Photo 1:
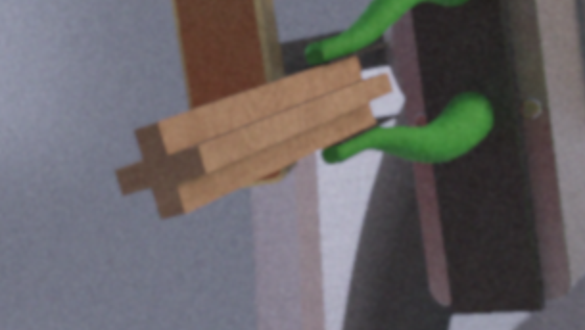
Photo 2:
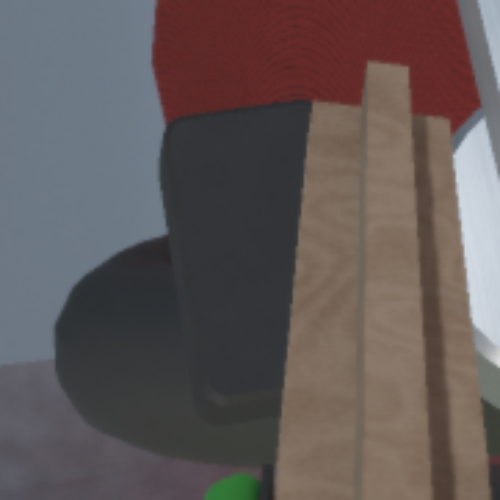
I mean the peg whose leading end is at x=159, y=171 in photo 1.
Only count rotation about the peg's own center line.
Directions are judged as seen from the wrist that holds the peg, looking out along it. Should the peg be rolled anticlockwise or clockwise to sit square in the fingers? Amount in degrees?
8° anticlockwise
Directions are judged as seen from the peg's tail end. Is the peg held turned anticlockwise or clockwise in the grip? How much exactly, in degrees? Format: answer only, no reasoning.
8° clockwise
